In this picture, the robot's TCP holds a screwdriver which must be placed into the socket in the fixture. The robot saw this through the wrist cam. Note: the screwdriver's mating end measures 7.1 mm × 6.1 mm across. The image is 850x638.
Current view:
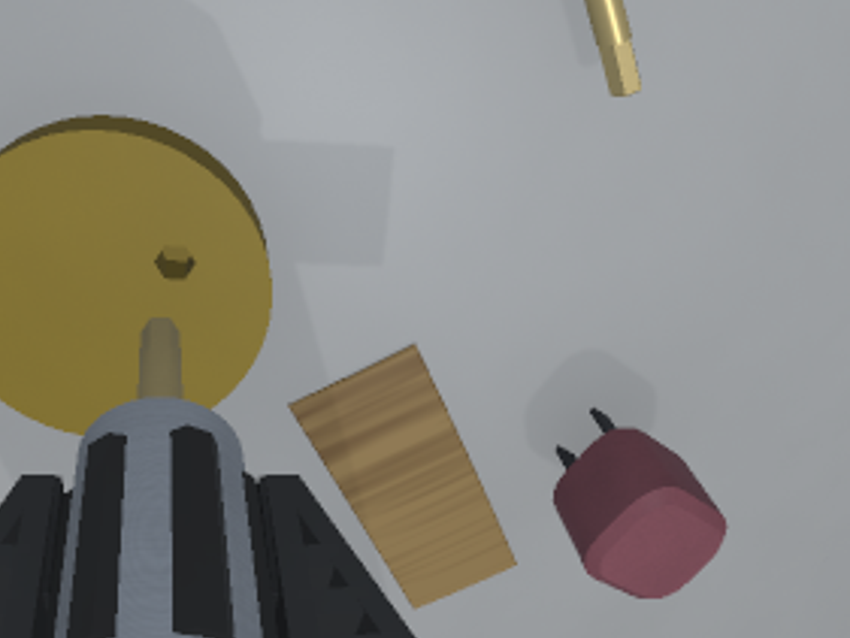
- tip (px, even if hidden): [160, 331]

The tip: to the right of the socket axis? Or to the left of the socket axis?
left

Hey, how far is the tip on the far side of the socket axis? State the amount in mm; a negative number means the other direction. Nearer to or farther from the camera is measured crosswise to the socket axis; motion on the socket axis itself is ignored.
10.0

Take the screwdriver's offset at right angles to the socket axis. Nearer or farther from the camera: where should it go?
nearer

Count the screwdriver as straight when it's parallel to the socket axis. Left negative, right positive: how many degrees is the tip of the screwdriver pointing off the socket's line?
-4°

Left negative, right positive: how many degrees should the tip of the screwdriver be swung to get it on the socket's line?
4°
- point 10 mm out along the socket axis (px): [172, 285]

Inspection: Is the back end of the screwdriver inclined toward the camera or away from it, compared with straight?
The back end is inclined 3° away from the camera.

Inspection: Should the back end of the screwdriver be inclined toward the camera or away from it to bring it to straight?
The back end should be inclined 3° toward the camera.
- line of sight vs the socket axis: 24°
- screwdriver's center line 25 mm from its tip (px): [160, 417]
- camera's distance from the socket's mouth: 14.4 cm
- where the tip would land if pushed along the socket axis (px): [163, 309]
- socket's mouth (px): [174, 262]
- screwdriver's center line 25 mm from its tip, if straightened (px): [149, 410]
